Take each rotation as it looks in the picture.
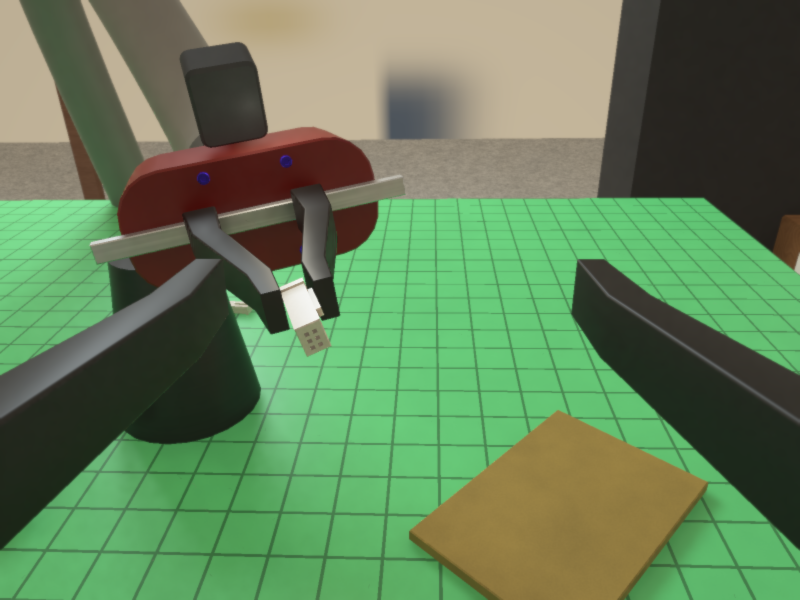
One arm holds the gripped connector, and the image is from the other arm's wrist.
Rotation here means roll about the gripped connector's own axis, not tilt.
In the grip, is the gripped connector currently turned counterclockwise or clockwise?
Counterclockwise
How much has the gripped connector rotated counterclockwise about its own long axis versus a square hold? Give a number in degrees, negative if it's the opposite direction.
10.4
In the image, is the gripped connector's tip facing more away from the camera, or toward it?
Toward
